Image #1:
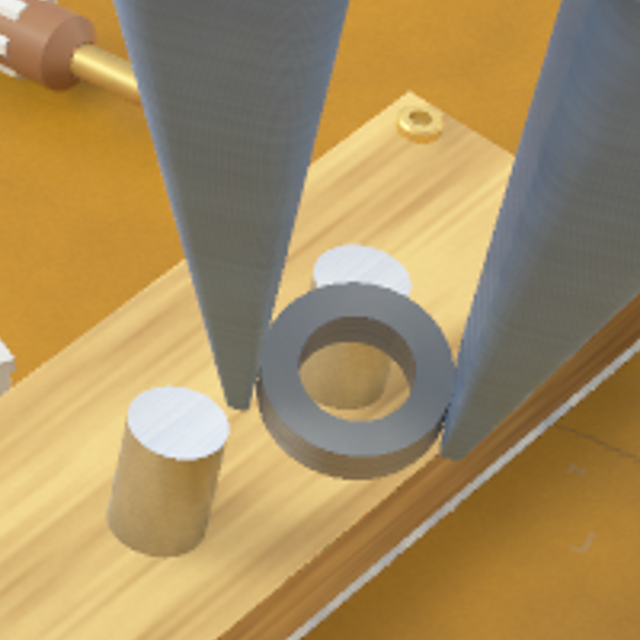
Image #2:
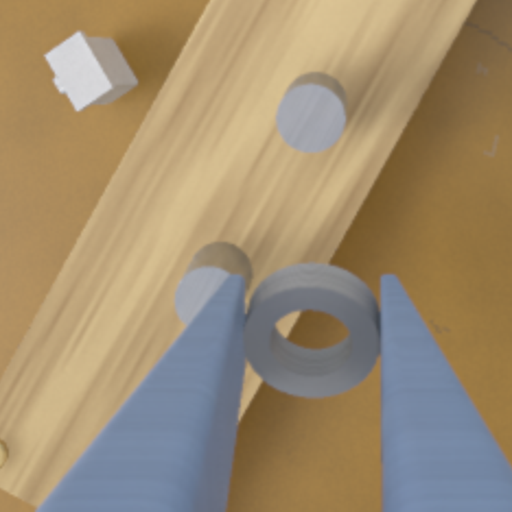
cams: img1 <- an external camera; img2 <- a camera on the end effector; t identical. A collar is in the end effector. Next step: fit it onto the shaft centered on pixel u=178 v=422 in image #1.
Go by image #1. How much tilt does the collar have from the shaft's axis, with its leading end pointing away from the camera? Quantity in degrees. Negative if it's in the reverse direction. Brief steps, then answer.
Leading end at x=352, y=394
10 mm back along its center line: x=360, y=355
If it were straight, that would be at x=367, y=333
The difference has a component of 20.0 px closer to the camera
At about 5.77 px/mm, that's 20.0 / 5.77 = 3.5 mm
Its rear end leans asin(3.5 / 10) = 20° that way, so its leading end points farther from the camera
Answer: 20
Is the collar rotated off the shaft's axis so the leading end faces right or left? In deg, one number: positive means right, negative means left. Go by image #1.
1
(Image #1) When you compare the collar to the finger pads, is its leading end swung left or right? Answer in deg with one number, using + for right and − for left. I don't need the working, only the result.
2
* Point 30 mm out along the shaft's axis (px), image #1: x=218, y=239
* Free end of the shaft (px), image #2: x=208, y=300
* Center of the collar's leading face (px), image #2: x=314, y=317
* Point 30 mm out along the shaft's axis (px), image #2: x=183, y=360
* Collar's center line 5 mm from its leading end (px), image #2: x=311, y=336
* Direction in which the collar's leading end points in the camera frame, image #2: [0.03, -0.39, 0.92]
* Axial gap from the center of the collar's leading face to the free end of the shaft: 10.5 mm
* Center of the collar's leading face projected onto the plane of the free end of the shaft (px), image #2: x=317, y=298
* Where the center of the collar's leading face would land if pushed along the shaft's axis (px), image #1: x=336, y=456
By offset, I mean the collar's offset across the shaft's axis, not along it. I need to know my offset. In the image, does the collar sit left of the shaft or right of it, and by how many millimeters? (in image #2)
Right of it, 18.4 mm
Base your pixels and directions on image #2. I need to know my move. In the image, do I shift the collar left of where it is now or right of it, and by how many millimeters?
Left of it, 18.4 mm
